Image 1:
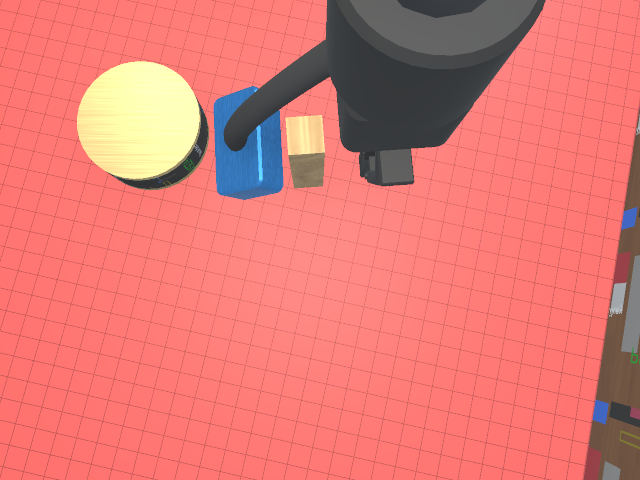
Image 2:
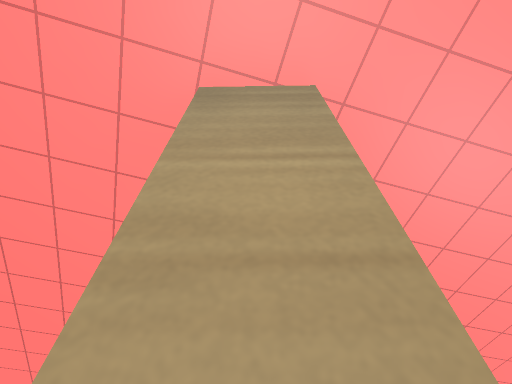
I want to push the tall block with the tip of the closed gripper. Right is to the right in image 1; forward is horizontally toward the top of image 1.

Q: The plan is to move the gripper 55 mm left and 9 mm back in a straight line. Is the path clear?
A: No.
